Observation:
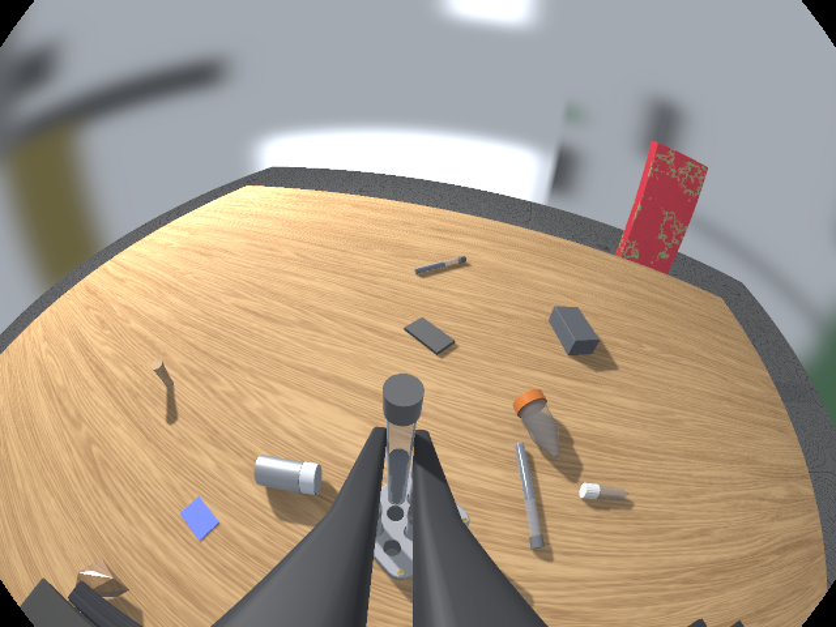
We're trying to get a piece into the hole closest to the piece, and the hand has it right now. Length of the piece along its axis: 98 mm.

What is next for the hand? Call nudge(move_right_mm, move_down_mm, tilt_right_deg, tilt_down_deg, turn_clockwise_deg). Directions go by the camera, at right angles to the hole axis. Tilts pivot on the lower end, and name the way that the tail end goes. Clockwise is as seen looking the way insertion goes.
nudge(0.0, -0.1, 0, 0, 0)
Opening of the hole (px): (395, 513)
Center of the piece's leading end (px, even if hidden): (396, 498)
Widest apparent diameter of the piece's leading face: 16 px
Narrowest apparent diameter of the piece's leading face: 14 px
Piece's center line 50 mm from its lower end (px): (398, 461)
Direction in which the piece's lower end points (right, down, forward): [-0.07, 0.78, 0.62]
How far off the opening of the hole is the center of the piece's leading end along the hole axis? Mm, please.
Unclear from nearly end-on: about 22 to 44 mm. A side view would settle it.
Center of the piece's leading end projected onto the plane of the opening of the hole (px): (395, 513)
